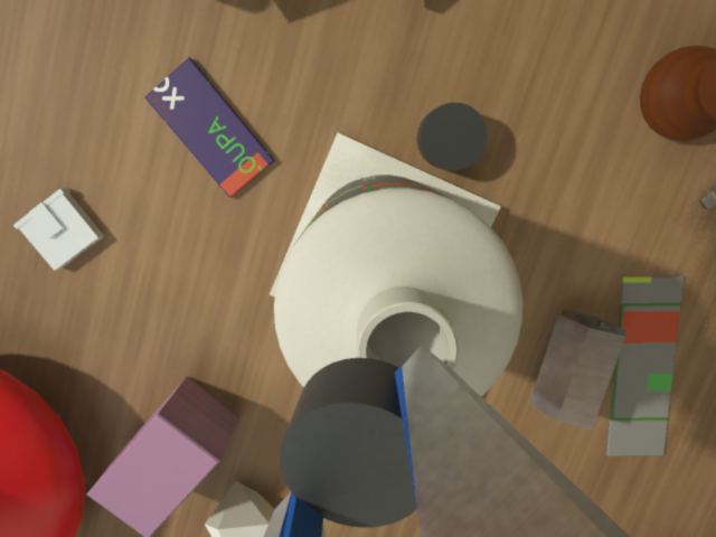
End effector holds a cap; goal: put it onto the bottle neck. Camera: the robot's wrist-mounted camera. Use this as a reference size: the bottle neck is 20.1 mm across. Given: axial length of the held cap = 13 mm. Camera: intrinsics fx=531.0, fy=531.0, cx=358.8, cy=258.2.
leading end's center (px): (365, 415)
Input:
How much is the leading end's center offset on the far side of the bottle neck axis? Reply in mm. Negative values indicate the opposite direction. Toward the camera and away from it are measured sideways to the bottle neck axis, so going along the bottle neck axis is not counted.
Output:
7
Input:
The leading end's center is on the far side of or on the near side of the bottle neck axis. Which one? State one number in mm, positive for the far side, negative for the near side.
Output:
7
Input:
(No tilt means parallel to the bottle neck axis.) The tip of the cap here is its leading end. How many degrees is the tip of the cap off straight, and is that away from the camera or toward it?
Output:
8.4°, toward the camera
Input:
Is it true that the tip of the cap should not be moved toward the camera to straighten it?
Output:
Yes
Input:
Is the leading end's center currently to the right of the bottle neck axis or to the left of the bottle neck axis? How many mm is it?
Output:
left, 9 mm
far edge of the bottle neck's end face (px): (412, 396)
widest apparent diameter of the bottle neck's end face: 98 px
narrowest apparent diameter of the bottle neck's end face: 91 px
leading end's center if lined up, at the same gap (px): (413, 374)
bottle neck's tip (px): (407, 351)
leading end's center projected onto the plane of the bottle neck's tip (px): (364, 389)
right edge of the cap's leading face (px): (433, 414)
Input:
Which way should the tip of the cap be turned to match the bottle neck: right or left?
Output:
Left
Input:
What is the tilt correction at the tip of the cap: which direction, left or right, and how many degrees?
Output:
Left, 8.3°
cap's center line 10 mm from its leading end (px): (358, 454)
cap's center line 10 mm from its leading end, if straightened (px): (365, 445)
